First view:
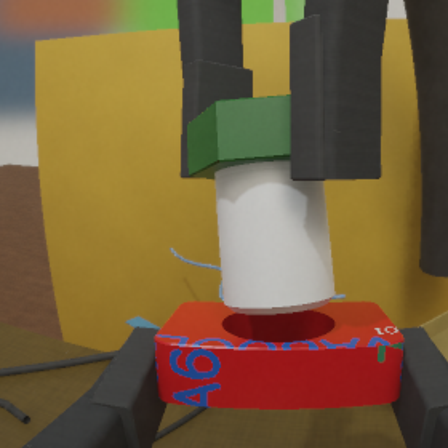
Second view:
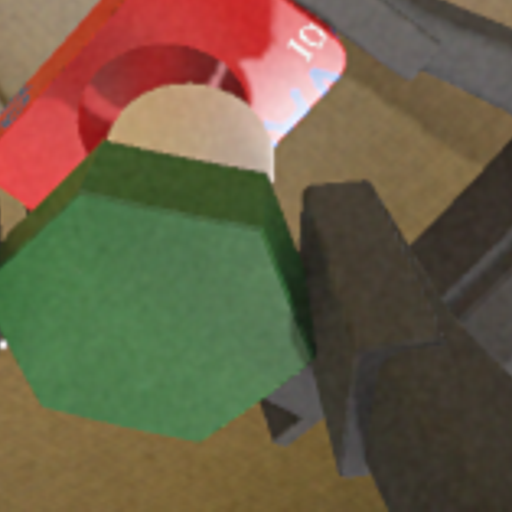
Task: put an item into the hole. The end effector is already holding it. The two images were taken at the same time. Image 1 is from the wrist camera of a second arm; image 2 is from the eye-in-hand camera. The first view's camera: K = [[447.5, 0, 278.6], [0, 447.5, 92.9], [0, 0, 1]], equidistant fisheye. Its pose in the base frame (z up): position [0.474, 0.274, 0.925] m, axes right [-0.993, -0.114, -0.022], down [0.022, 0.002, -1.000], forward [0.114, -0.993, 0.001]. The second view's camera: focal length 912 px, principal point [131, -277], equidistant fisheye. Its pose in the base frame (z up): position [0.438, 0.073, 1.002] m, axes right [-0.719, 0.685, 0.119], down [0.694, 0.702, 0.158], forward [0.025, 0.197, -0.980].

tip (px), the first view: [280, 306]
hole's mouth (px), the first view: [278, 323]
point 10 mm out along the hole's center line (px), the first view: [278, 290]
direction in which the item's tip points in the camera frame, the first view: [0.09, 0.94, -0.32]
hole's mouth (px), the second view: [164, 121]
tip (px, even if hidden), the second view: [191, 153]
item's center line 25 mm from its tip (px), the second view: [172, 224]
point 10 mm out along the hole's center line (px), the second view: [165, 146]
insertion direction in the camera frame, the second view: [0.01, -0.03, 1.00]
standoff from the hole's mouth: 6.9 mm
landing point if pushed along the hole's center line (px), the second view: [189, 136]
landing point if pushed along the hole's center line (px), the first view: [280, 329]
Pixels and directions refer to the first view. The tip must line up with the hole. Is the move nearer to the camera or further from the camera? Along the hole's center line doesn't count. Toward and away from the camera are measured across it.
further
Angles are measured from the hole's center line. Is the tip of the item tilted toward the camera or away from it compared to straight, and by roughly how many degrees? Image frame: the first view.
Toward the camera, 8°
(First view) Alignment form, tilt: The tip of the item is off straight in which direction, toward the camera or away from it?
The tip is off straight by 8° toward the camera.
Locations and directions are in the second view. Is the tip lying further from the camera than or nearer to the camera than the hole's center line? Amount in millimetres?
further, 3.6 mm
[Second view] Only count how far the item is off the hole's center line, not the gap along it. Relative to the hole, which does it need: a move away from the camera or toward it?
toward
